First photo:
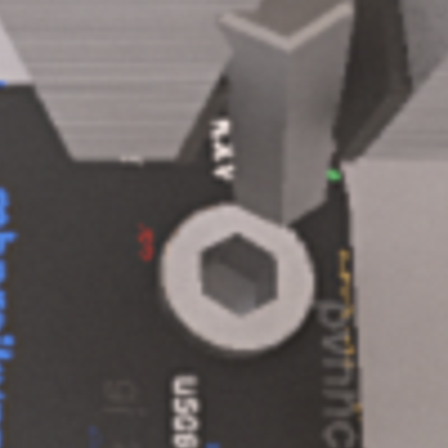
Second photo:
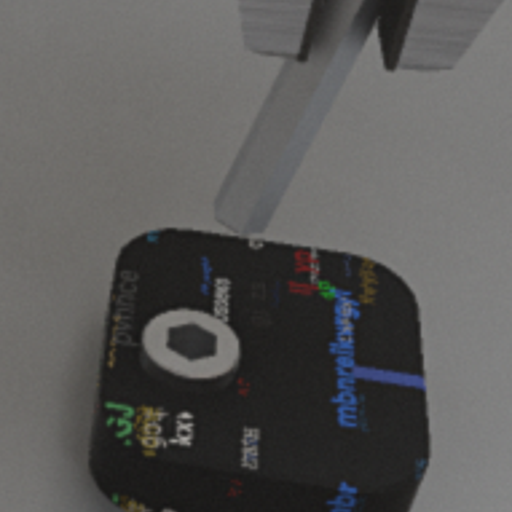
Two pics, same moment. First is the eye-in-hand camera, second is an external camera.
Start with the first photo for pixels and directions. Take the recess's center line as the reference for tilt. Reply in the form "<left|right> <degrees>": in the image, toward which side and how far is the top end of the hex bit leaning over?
left 13
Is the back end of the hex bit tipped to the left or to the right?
left
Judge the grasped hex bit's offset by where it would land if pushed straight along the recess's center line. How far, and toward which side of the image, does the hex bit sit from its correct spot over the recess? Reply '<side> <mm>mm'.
left 2.1mm
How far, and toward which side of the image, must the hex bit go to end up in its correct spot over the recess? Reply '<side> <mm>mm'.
right 2.1mm
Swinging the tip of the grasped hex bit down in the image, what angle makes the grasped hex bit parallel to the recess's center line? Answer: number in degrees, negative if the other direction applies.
7
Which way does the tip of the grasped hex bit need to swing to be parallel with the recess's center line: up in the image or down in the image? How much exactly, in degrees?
7 degrees down
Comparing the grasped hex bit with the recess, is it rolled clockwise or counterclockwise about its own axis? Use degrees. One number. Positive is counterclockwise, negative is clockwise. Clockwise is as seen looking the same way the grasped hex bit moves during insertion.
4
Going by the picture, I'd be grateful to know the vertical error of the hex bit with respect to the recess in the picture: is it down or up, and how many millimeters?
Up, 1.0 mm
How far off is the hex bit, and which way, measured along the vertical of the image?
1.0 mm toward the top
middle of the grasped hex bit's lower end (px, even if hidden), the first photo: (277, 180)
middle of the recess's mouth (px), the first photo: (238, 274)
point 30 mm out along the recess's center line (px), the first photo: (311, 179)
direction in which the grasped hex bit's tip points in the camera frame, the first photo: [0.23, 0.27, 0.94]
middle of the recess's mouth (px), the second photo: (192, 341)
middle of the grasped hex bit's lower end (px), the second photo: (236, 220)
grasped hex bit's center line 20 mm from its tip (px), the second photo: (295, 108)
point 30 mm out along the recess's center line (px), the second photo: (226, 196)
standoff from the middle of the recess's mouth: 26.6 mm
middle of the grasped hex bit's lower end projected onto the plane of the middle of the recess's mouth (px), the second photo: (205, 347)
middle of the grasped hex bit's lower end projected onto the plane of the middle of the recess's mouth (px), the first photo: (217, 264)
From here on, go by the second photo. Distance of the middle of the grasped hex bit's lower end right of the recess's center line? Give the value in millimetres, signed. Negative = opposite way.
2.2
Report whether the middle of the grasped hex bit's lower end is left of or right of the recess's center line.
right
